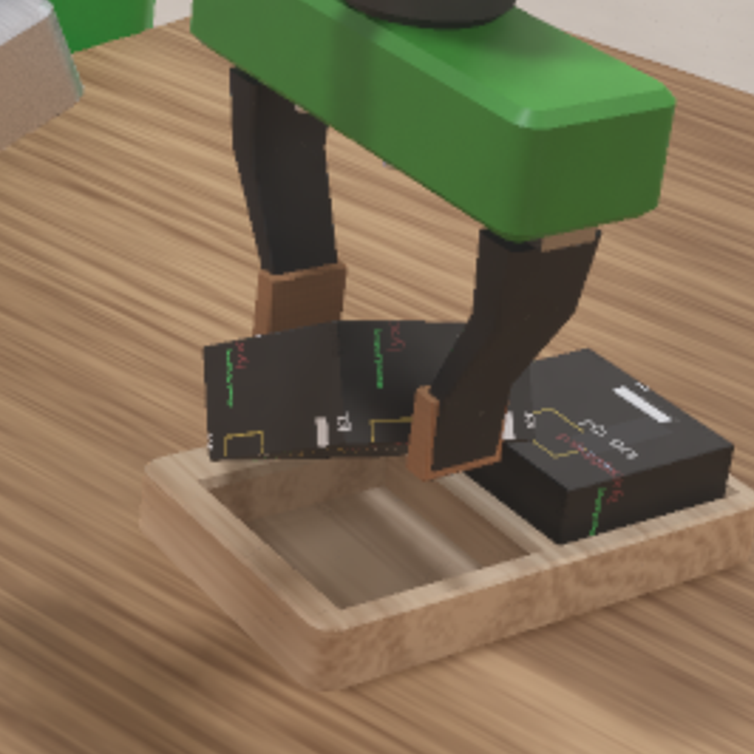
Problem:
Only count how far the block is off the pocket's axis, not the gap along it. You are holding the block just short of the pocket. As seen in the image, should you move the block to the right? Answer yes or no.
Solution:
Yes
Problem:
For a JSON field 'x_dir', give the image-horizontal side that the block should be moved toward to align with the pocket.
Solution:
right
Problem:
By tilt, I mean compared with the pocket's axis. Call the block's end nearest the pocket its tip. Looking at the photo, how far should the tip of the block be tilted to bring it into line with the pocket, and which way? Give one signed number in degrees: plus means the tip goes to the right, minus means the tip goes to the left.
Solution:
-12°
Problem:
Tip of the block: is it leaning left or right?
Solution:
Right.
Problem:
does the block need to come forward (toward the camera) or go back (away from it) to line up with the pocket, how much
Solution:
back, 4 mm
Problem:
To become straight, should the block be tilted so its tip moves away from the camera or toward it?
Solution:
It should be tilted so its tip moves away from the camera.
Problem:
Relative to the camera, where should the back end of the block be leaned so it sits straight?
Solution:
Toward the camera
